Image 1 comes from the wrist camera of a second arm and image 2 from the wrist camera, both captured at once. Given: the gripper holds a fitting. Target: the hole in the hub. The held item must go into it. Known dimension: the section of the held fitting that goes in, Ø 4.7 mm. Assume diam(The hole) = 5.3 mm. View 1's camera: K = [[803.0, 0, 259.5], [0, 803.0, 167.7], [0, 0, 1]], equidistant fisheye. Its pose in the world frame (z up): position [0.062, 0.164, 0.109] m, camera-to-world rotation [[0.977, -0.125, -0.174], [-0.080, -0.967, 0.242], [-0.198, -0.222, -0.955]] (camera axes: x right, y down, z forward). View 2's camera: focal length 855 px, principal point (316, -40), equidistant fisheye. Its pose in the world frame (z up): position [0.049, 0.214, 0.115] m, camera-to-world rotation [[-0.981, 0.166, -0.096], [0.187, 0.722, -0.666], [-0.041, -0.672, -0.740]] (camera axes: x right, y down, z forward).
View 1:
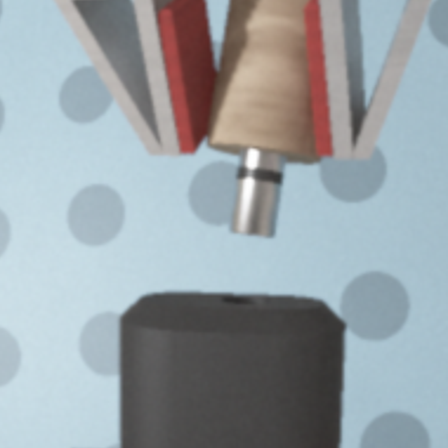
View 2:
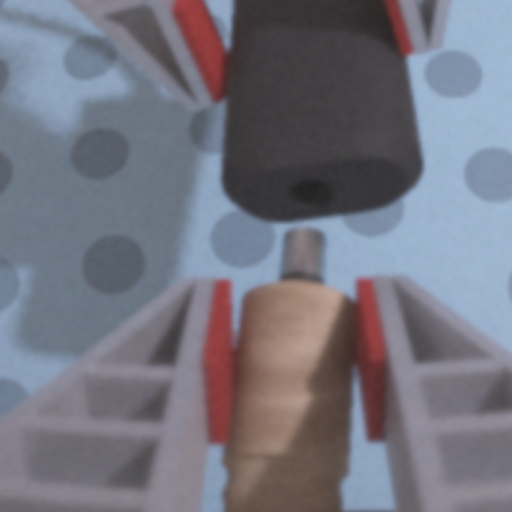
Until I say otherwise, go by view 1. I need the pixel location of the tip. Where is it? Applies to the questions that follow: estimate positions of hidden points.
(251, 235)
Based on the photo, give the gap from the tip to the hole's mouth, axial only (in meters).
0.007
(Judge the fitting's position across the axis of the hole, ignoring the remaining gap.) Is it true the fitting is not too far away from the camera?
Yes
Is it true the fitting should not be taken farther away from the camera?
No
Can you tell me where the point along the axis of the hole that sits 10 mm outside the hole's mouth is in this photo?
(248, 201)
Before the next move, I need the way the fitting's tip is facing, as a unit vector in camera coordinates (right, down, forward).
[-0.14, 0.98, -0.10]
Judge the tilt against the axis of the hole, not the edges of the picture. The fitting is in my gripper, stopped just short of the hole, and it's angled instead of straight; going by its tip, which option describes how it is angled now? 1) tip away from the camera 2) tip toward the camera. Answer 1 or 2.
2
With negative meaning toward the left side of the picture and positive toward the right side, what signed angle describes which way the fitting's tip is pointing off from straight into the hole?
-7°
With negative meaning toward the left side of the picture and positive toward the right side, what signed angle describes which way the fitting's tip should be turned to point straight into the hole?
+7°
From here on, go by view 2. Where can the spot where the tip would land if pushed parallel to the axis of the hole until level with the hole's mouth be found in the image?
(304, 188)
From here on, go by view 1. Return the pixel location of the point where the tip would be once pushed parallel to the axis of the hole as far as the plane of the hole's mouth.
(249, 302)
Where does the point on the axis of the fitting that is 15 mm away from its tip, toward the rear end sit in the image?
(273, 87)
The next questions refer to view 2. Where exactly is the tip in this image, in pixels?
(305, 237)
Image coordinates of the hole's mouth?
(310, 194)
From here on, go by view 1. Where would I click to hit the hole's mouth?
(246, 300)
